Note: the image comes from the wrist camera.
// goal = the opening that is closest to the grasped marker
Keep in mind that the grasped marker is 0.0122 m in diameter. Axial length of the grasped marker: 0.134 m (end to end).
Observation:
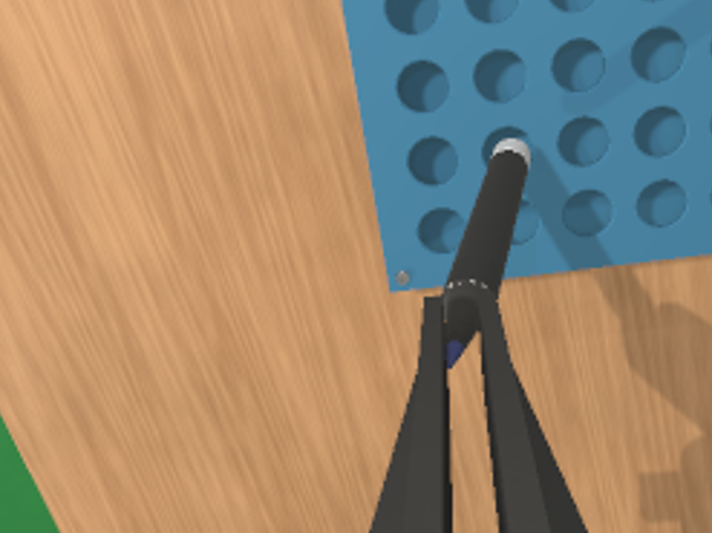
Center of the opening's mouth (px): (508, 152)
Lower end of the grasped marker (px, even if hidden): (511, 155)
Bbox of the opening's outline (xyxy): [483, 127, 533, 176]
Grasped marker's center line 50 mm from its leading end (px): (495, 210)
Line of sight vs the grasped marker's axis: 17.8 degrees
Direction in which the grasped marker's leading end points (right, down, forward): [0.18, -0.43, 0.88]

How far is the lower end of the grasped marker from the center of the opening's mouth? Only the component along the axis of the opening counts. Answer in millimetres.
Unclear at this size: probably 0 to 19 mm. A closer look would help.
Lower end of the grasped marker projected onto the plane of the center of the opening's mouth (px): (508, 144)

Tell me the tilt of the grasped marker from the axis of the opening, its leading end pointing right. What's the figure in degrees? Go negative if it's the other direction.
9.6

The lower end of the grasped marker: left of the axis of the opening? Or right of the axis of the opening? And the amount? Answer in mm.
Right, 0.8 mm

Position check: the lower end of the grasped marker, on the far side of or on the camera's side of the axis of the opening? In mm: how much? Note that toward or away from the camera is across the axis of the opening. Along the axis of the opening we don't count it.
Camera's side, 2.8 mm

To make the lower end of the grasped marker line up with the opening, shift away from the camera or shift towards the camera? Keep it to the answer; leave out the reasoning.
Away
